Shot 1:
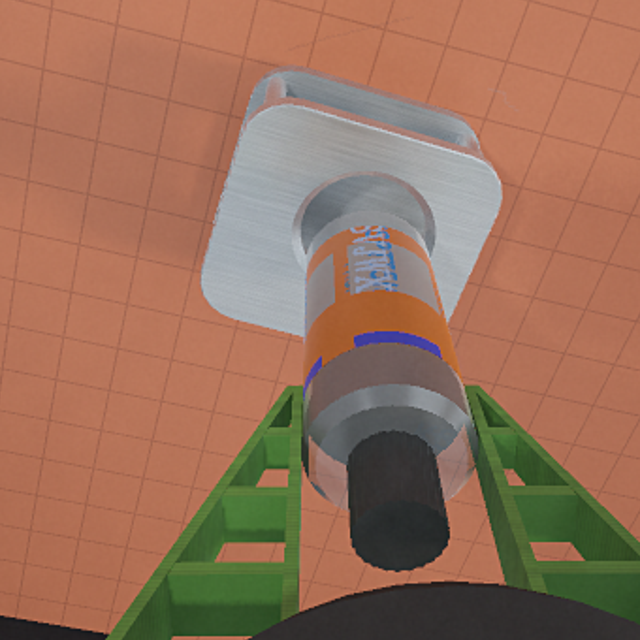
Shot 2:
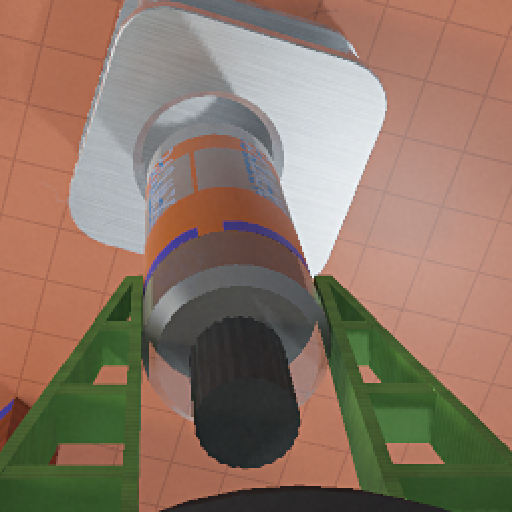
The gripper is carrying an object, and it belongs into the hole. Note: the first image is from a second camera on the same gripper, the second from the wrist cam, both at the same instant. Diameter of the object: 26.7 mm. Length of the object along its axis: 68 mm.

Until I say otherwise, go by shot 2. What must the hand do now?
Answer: It's lined up and straight, so push it straight in.
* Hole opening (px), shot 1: (363, 236)
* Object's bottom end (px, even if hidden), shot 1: (366, 259)
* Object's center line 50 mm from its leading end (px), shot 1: (387, 432)
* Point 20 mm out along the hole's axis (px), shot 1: (369, 285)
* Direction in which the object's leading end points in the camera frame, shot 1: [-0.01, -0.38, 0.93]
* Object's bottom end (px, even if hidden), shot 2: (210, 178)
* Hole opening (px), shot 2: (208, 162)
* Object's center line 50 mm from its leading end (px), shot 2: (233, 329)
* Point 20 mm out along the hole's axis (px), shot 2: (215, 206)
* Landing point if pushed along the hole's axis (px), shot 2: (208, 159)
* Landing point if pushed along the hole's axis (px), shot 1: (364, 238)
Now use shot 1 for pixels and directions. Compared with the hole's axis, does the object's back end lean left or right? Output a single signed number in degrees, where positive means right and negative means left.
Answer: 0.0
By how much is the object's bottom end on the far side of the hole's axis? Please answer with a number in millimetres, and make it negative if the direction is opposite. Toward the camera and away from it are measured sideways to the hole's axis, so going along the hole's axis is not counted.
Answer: 0.5
